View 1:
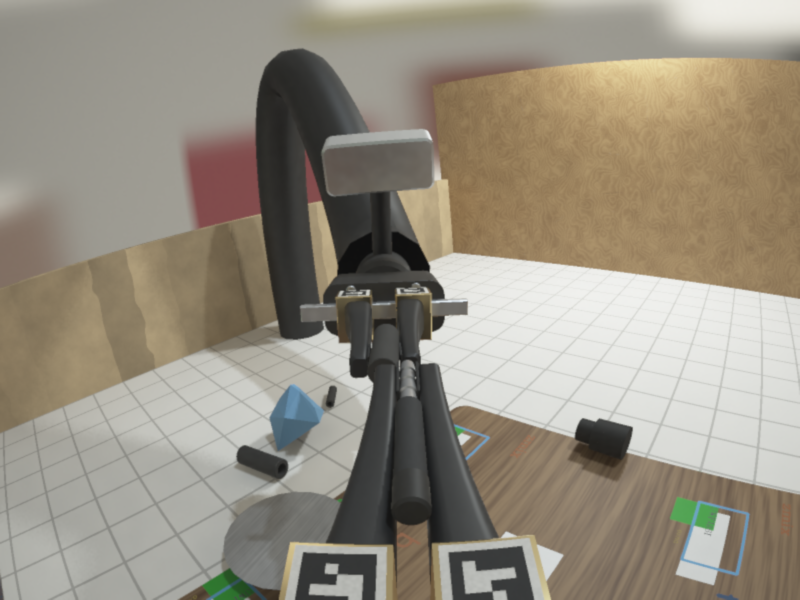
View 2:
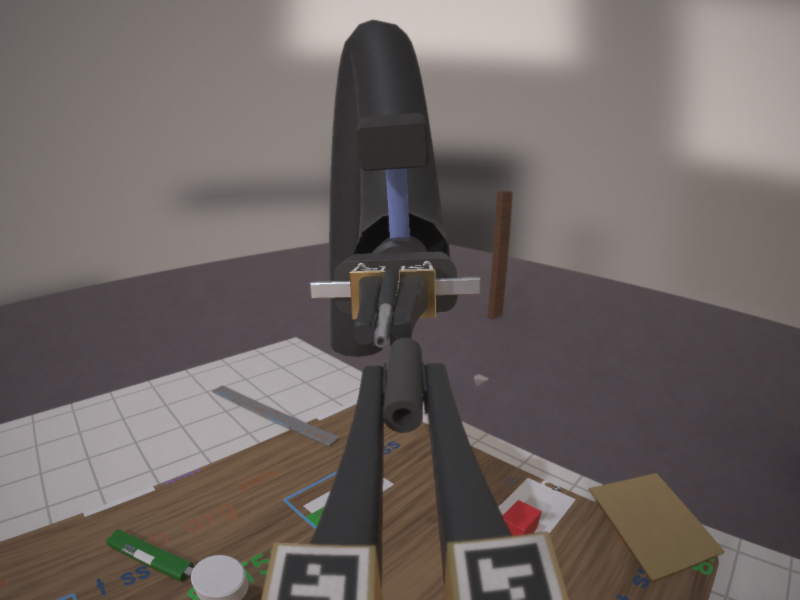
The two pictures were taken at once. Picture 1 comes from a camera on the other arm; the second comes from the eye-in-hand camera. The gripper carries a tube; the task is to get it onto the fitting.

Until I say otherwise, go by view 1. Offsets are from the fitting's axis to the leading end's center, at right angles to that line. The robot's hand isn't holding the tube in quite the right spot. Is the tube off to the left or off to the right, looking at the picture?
It's off to the left.

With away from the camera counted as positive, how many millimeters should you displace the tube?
-3.3 mm

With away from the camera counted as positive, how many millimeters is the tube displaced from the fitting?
3.3 mm

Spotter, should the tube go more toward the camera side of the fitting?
Yes
